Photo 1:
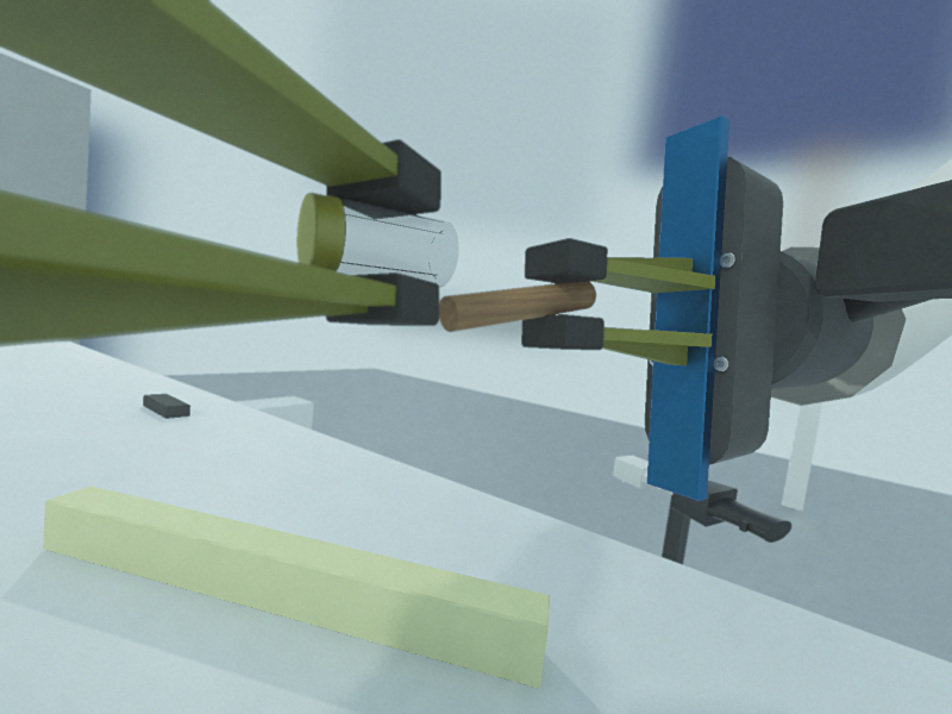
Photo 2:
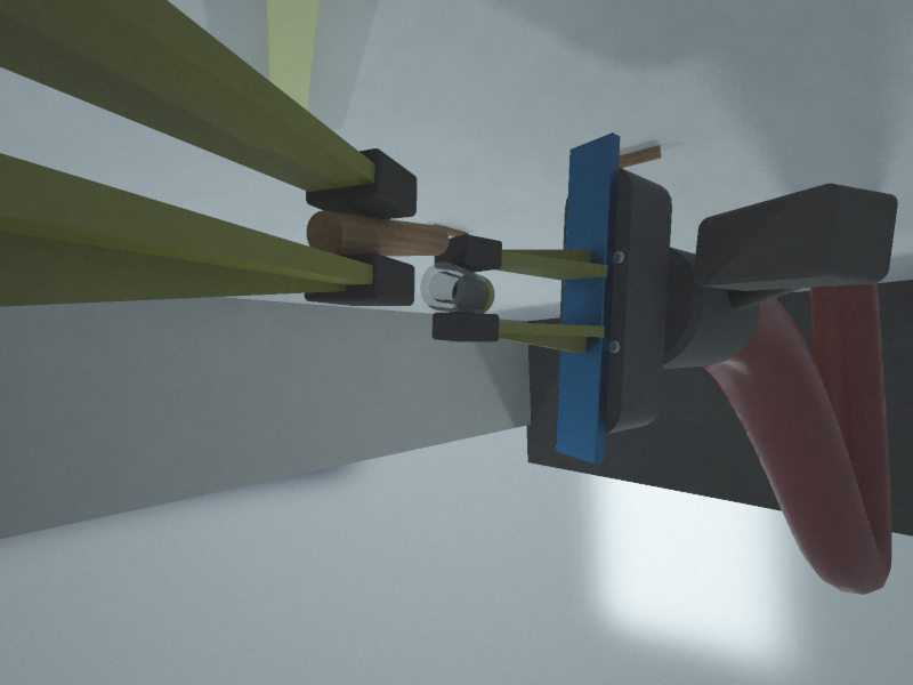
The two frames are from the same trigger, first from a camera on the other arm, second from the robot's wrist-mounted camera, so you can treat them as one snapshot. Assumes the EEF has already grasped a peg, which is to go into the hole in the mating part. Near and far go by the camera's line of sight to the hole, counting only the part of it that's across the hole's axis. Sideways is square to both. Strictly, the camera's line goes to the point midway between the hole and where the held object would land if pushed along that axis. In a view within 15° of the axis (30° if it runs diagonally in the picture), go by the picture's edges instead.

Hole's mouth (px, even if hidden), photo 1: (441, 255)
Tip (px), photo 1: (447, 314)
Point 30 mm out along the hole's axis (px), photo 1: (542, 271)
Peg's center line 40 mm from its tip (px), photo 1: (571, 296)
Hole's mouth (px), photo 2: (441, 286)
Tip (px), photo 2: (435, 240)
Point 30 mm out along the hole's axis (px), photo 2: (383, 271)
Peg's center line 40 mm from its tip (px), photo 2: (344, 235)
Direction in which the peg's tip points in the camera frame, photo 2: [0.39, -0.20, 0.90]
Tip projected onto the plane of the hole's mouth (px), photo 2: (439, 242)
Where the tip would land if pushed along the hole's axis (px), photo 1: (437, 313)
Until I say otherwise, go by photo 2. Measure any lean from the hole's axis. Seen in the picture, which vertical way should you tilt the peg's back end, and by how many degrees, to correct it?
Up, 9.9°
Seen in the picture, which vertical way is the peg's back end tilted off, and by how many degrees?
Down, 9.9°
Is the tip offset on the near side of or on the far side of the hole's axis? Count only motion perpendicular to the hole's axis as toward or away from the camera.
Far side
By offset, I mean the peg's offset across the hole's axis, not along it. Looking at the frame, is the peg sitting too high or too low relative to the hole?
Too high
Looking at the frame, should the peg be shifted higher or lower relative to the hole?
Lower
